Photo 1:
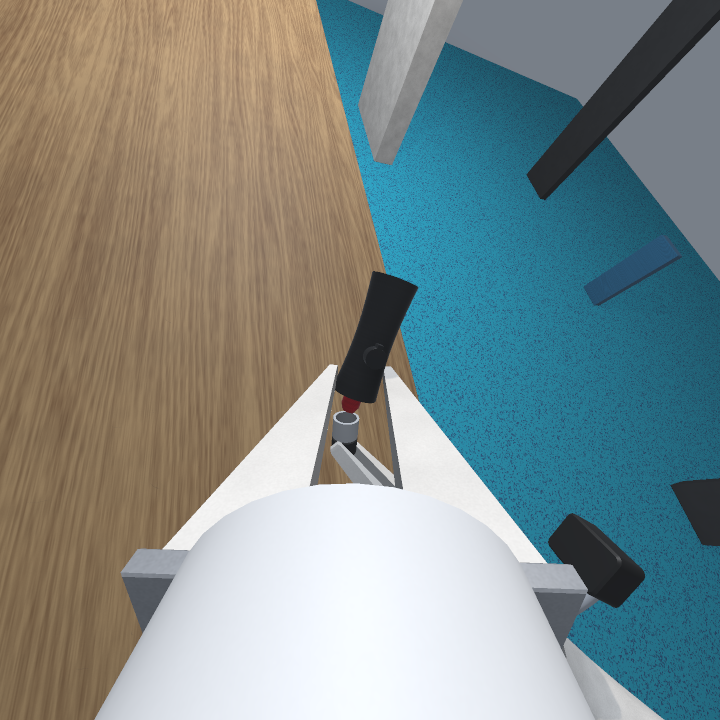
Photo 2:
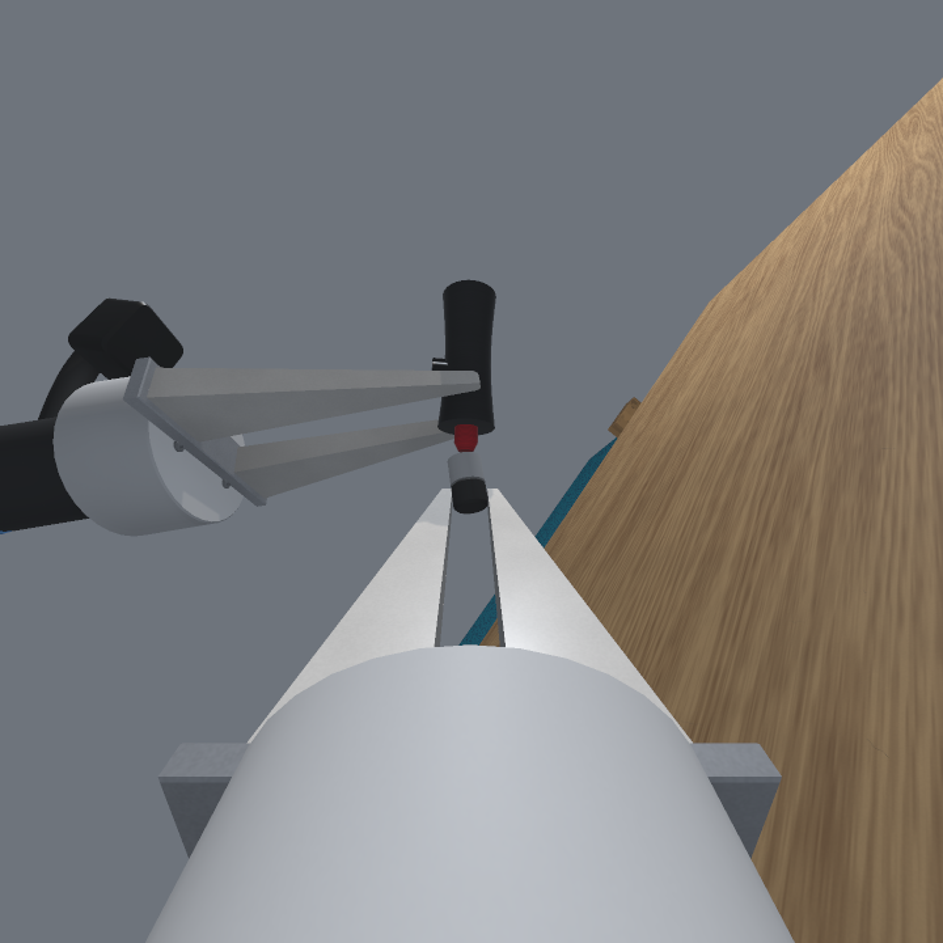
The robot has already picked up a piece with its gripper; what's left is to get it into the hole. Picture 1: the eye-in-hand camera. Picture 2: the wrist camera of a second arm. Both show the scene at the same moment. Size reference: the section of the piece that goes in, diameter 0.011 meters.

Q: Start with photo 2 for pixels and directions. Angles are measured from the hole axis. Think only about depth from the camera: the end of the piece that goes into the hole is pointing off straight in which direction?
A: Away from the camera
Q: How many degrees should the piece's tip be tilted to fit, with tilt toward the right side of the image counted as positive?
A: 9.9°
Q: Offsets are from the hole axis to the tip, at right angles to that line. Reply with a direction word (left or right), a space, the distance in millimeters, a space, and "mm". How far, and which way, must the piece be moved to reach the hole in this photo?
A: left 1 mm
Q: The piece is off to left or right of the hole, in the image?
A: Right
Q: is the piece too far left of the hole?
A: no
